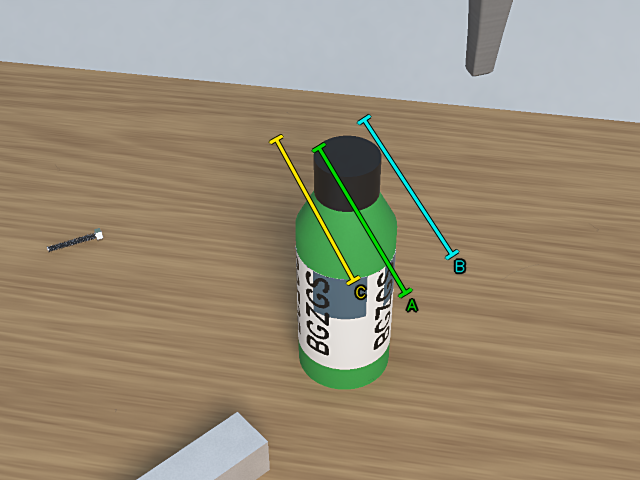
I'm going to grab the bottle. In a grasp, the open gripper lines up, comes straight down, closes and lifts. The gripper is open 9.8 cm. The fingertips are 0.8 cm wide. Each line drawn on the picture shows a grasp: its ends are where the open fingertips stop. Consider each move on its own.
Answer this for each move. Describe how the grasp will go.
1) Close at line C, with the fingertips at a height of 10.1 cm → It slips out as the fingers close.
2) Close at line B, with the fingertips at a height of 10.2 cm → The fingers miss it, and close on air.
